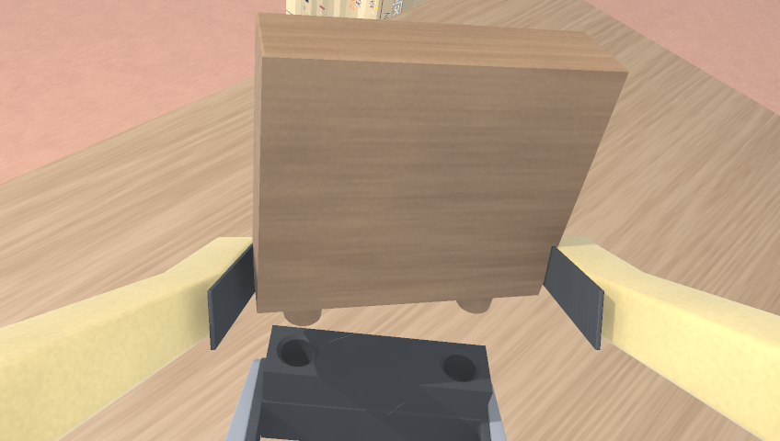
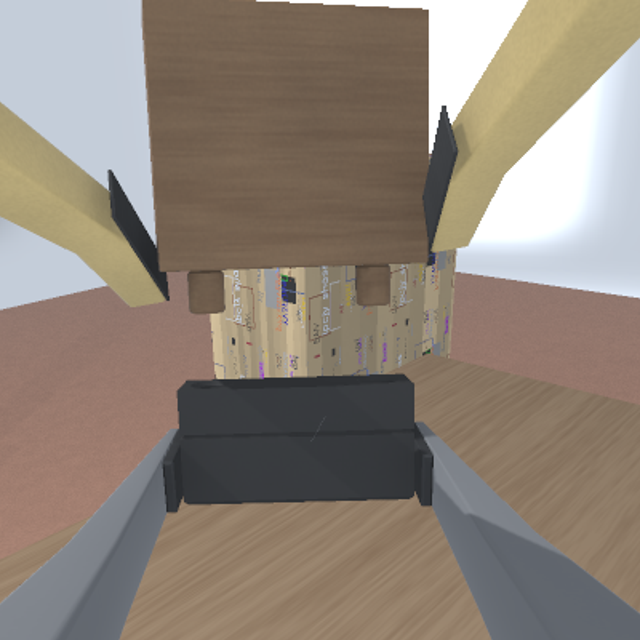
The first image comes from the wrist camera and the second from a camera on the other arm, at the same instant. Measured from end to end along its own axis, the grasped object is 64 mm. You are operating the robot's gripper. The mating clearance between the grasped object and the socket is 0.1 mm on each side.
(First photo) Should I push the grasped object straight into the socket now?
Not yet. Twist the grasped object 12.9 degrees clockwise, as seen from its tail end. Then slide it straight in.
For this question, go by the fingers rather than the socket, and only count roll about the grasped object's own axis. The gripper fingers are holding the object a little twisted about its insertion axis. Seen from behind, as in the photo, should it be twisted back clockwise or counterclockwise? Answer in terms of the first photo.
Clockwise
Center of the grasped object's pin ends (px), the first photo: (390, 308)
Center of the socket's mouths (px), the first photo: (380, 357)
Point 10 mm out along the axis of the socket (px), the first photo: (386, 330)
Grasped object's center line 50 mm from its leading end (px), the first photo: (430, 113)
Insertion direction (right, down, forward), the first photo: [-0.14, 0.78, 0.61]
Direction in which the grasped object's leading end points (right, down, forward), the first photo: [-0.14, 0.78, 0.61]
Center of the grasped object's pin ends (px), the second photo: (292, 308)
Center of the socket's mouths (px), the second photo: (294, 382)
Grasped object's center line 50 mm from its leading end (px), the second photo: (285, 83)
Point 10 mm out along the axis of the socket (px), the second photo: (293, 340)
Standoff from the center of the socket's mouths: 18 mm
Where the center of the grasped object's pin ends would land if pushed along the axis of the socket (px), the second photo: (294, 382)
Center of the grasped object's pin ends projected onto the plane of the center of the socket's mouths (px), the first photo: (380, 357)
